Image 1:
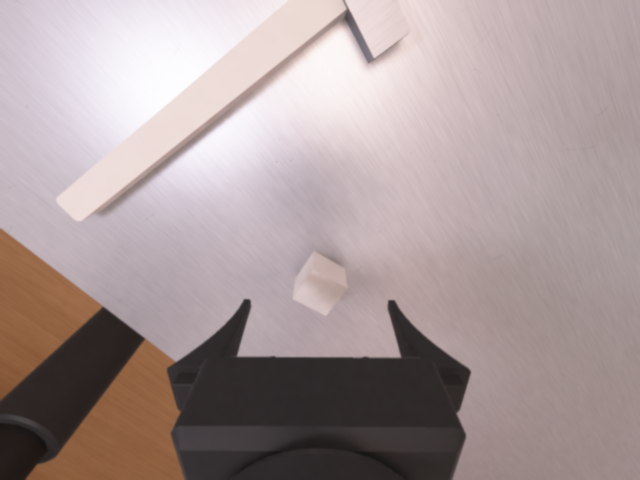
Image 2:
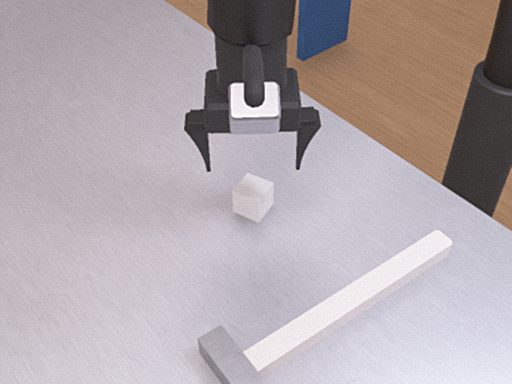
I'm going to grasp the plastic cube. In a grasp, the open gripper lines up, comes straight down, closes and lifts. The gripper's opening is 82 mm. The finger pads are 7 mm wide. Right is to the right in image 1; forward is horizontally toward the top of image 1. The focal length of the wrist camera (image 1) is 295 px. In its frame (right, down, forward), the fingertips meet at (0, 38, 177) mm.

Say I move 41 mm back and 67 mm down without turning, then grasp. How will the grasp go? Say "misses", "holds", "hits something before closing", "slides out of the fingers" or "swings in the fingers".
slides out of the fingers

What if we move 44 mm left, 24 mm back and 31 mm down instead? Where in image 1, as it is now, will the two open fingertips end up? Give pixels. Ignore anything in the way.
(202, 303) and (315, 304)

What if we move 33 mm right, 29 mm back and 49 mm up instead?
(302, 413) and (470, 414)

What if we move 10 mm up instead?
(247, 314) and (391, 315)

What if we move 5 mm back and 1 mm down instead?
(252, 308) and (386, 309)

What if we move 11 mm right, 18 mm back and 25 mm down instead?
(277, 303) and (393, 303)

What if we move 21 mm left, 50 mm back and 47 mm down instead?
(243, 319) and (344, 319)

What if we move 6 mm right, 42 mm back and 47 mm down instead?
(276, 310) and (378, 310)

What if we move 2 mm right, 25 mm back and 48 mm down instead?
(270, 291) and (375, 292)
